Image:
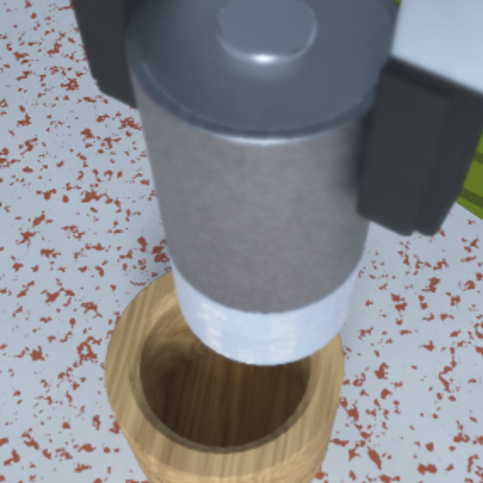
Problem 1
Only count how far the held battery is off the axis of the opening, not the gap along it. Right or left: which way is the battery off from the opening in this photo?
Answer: It's off to the right.

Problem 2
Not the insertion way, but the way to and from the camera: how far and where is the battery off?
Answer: 5.8 mm too far from the camera
